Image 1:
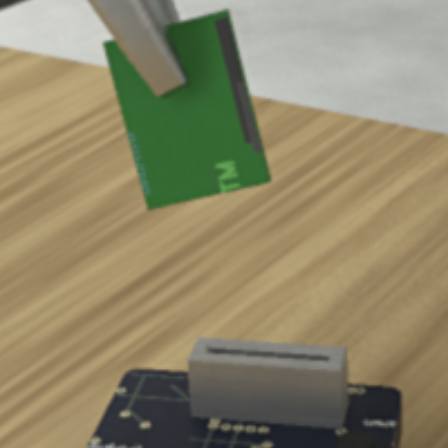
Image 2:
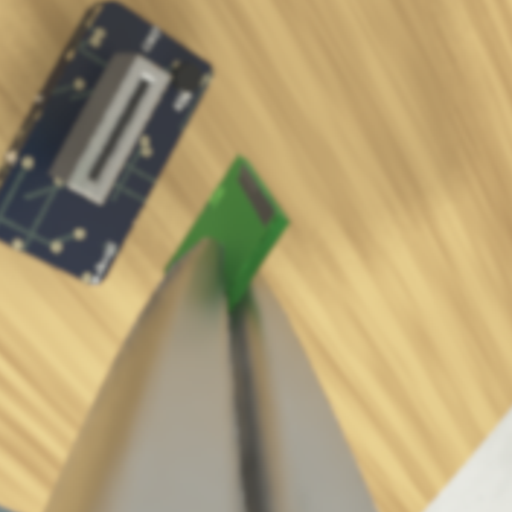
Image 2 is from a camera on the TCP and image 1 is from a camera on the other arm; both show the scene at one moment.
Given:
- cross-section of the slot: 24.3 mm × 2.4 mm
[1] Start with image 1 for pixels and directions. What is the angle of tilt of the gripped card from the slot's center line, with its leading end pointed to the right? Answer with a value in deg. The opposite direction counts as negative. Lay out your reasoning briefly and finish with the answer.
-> Leading end at (209, 196)
20 mm back along its center line: (181, 90)
If it were straight, that would be at (203, 94)
The difference has a component of 22.3 px to the left
At about 5.54 px/mm, that's 22.3 / 5.54 = 4.0 mm
Its tail end leans asin(4.0 / 20) = 12° that way, so its leading end points to the right
Answer: 12

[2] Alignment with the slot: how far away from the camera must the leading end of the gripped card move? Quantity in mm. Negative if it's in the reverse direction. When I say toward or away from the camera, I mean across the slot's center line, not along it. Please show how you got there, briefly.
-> Image 1: leading end at (209, 196), slot at (267, 352)
Image 2: leading end at (204, 215), slot at (120, 129)
Let g be the gap along the axis, d the offset away from image 1's camera, and s the offset to the right in image 1
s ≈ -9.7 mm
In image 1 it looks 29.3 mm out along the axis: 0.86 g + 0.51 d + 0.01 s = 29.3
In image 2 it looks 17.9 mm out along the axis: 0.38 g - 0.92 d - 0.01 s = 17.9
Solving: g = 36.7 mm, d = -4.2 mm
Answer: 4.2

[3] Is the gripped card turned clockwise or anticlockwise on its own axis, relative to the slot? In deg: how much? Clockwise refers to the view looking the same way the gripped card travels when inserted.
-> 1 degree anticlockwise

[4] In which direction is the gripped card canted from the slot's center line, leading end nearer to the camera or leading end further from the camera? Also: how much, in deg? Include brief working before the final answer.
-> If it were straight, the gripped card would be seen about 65° from end-on
It's seen about 84° from end-on
Its tail end leans 84 - 65 = 19° further from the camera, so its leading end points nearer to the camera
Answer: 19 degrees nearer
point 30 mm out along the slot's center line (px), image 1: (262, 216)
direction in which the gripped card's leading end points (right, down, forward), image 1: [0.25, 0.95, 0.19]
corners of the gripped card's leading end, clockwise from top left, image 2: (237, 153), (248, 159), (173, 274), (163, 269)
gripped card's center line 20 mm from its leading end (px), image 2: (221, 259)
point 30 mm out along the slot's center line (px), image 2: (183, 148)
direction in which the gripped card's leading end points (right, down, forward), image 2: [-0.16, -0.26, 0.95]
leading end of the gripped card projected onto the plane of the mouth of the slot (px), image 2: (124, 178)
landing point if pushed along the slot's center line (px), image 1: (219, 365)

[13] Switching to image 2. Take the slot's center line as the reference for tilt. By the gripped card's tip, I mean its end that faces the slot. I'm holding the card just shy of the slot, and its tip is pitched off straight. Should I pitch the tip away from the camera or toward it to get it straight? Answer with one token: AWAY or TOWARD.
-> TOWARD

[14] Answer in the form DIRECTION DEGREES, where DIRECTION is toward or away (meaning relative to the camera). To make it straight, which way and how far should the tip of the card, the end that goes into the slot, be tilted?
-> toward 17
